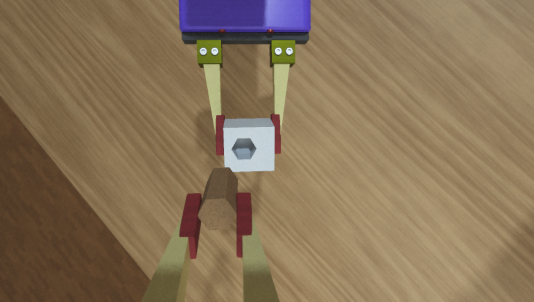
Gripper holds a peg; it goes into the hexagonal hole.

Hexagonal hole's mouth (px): [244, 149]
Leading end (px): [222, 180]
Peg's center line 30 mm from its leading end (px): [218, 204]
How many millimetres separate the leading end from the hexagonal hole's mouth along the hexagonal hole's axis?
Hard to tell from this far: about 47 to 72 mm. A closer look would settle it.
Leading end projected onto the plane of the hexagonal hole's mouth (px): [226, 149]
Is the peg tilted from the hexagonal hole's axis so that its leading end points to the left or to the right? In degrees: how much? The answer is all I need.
Right, 1°
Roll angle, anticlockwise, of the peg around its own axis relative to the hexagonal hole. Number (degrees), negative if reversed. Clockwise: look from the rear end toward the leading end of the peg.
3
